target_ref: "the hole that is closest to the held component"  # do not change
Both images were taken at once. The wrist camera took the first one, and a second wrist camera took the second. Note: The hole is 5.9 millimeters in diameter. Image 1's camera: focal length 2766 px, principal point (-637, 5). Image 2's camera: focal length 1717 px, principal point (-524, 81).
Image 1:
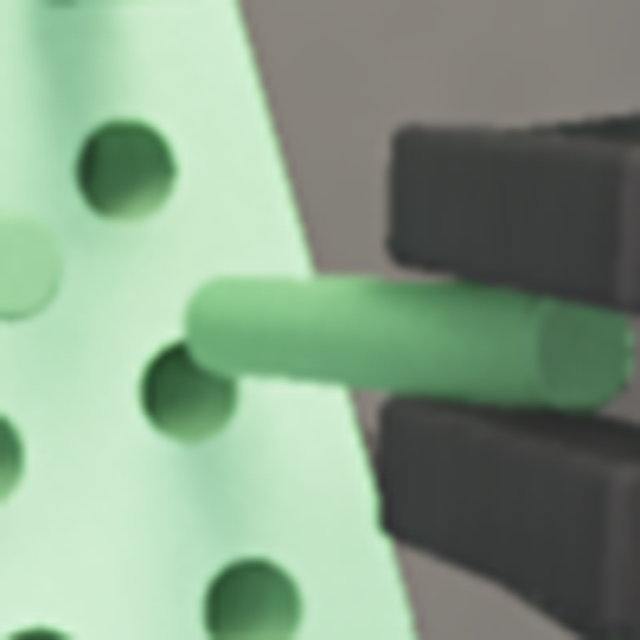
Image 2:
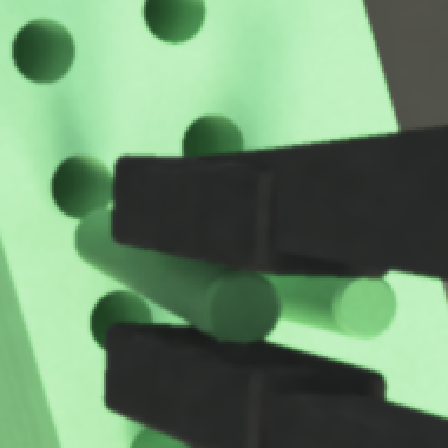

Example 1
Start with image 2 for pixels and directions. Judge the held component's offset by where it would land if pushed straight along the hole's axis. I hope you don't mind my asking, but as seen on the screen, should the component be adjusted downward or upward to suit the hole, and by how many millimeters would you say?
Upward, 4.1 mm
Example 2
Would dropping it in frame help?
No
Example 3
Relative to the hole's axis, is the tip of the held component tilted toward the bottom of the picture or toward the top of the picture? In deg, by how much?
Up, 5°
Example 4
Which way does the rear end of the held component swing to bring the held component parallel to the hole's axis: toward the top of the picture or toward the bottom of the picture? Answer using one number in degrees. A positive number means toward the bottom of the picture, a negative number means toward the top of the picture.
-5
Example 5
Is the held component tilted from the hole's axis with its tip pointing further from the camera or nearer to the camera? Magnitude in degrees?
Further, 6°
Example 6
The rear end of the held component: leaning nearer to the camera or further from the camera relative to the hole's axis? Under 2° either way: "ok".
Nearer
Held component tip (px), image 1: (224, 324)
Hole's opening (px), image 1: (189, 390)
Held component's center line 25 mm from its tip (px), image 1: (516, 345)
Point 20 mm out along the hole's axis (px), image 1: (351, 448)
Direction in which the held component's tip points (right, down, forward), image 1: [-0.21, 0.08, 0.97]
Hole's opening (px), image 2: (82, 187)
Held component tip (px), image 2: (103, 238)
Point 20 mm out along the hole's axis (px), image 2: (196, 203)
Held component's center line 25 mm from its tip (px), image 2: (217, 296)
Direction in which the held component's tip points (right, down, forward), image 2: [0.04, -0.07, 1.00]
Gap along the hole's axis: 4.5 mm
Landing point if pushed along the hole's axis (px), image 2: (80, 233)
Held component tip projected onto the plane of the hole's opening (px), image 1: (192, 315)
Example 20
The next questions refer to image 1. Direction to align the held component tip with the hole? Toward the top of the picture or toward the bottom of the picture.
Down
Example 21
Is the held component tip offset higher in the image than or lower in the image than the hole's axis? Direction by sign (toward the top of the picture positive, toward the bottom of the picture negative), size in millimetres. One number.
4.0
